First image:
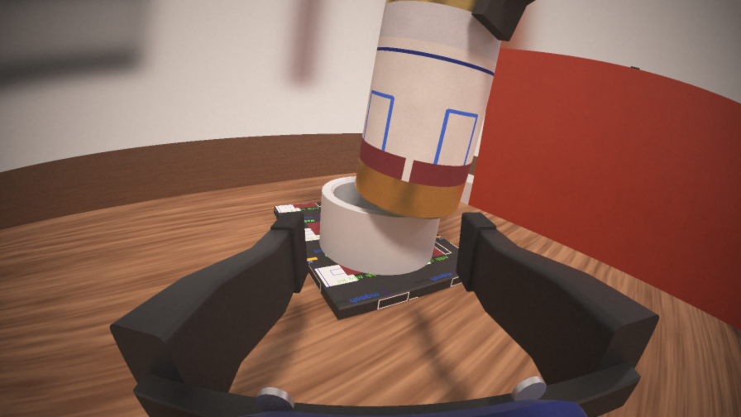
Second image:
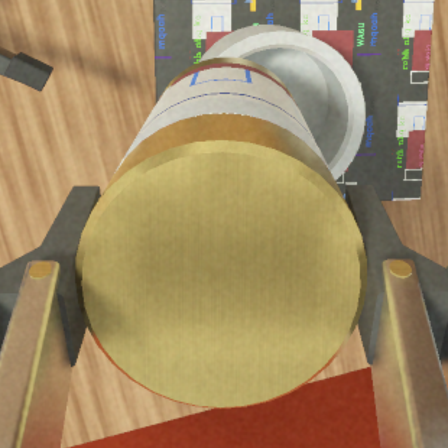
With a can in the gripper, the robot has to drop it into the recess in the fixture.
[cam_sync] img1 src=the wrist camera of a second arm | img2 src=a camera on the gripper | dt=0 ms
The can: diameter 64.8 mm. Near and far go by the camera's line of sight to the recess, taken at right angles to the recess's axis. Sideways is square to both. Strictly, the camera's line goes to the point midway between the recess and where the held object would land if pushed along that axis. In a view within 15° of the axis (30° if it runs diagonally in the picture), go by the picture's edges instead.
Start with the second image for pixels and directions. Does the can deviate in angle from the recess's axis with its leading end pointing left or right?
Right
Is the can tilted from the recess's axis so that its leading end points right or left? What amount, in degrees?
6° right
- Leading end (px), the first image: [406, 194]
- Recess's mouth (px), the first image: [383, 192]
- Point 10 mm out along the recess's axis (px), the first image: [384, 178]
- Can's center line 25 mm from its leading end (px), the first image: [415, 155]
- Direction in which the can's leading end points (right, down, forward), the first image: [-0.16, 0.88, 0.44]
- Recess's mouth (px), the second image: [279, 120]
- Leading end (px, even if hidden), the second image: [226, 128]
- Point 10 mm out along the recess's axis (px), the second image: [283, 126]
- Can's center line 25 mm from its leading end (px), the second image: [226, 144]
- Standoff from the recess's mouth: 7.4 mm
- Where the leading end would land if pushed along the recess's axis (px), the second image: [225, 124]
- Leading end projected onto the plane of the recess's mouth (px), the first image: [405, 205]
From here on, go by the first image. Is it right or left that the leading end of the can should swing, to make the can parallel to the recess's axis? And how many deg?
4° right
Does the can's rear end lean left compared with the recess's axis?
No
